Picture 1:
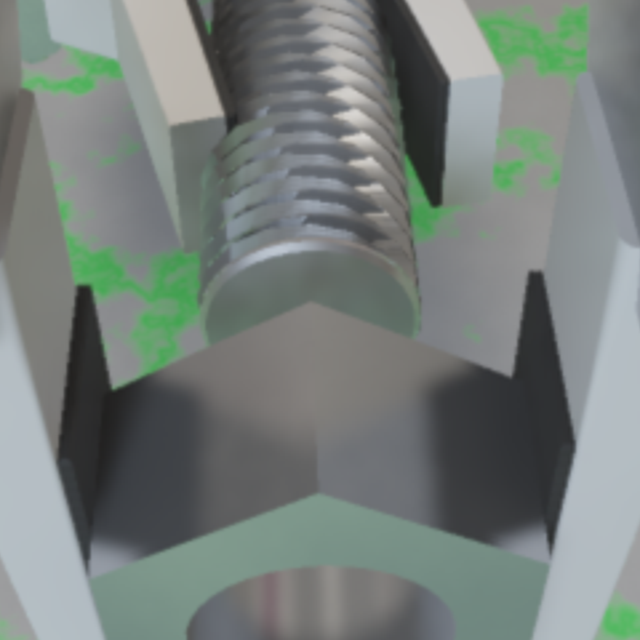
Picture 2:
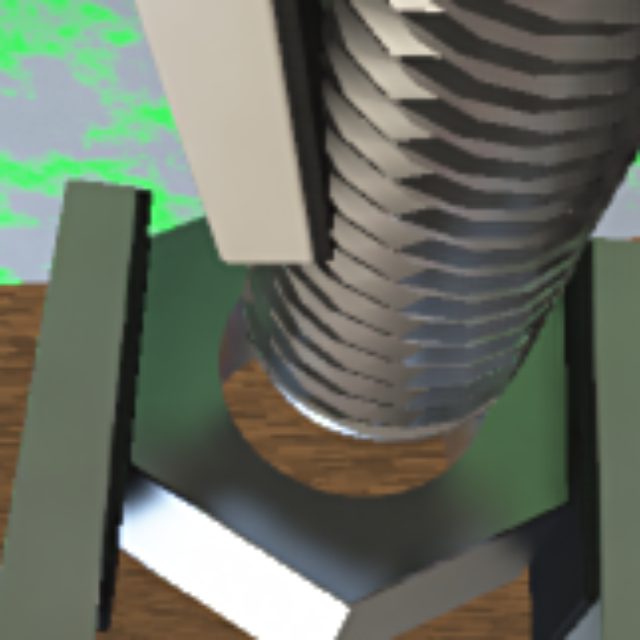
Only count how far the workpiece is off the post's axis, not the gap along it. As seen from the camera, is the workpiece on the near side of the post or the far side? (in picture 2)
far

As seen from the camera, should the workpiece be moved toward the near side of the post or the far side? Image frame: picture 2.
near

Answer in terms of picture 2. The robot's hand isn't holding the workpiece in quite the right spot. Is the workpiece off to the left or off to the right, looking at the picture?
It's off to the left.
